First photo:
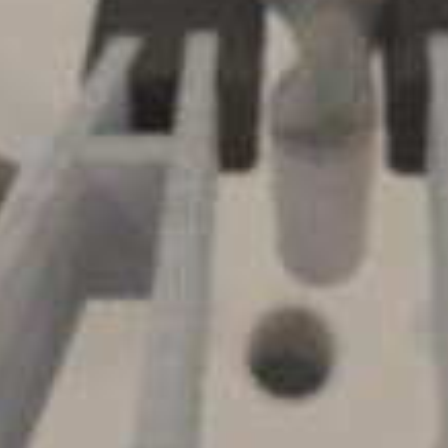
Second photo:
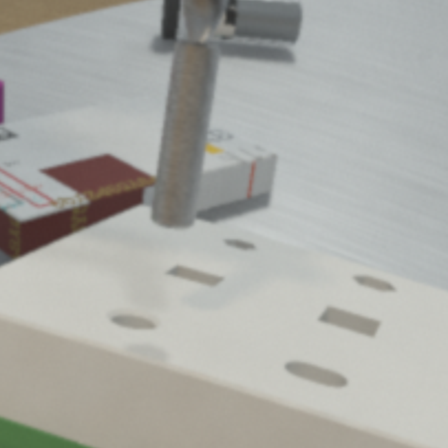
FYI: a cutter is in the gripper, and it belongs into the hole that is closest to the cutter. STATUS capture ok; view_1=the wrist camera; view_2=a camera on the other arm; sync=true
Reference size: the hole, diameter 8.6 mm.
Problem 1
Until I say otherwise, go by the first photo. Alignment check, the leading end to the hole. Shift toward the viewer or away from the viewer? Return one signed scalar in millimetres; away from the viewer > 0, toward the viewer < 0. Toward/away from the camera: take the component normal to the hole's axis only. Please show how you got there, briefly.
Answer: The first photo: leading end at (321, 243), hole at (291, 349)
The second photo: leading end at (171, 225), hole at (133, 318)
Let g be the gap along the axis, d the offset away from the first photo's camera, and s the offset to the right in the first photo
s ≈ 1.2 mm
In the first photo it looks 8.8 mm out along the axis: 0.25 g + 0.97 d - 0.01 s = 8.8
In the second photo it looks 17.8 mm out along the axis: 0.94 g - 0.03 d - 0.35 s = 17.8
Solving: g = 19.5 mm, d = 4.1 mm
Answer: -4.1
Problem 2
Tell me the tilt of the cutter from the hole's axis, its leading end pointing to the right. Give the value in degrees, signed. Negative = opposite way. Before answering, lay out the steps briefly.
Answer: Leading end at (321, 243)
30 mm back along its center line: (322, 121)
If it were straight, that would be at (343, 107)
The difference has a component of 19.0 px to the left
At about 14.07 px/mm, that's 19.0 / 14.07 = 1.4 mm
Its back end leans asin(1.4 / 30) = 3° that way, so its leading end points to the right
Answer: 3
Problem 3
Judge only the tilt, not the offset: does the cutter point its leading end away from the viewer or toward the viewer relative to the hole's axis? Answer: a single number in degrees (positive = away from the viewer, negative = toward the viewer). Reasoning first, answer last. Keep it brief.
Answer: If it were straight, the cutter would be seen about 18° from end-on
It's seen about 16° from end-on
Its back end leans 18 - 16 = 2° toward the viewer, so its leading end points away from the viewer
Answer: 2
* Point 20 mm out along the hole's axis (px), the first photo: (300, 285)
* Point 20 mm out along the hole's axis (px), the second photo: (151, 217)
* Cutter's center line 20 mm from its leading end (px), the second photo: (187, 115)
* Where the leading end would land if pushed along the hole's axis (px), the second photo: (153, 325)
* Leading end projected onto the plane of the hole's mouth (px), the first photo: (310, 309)
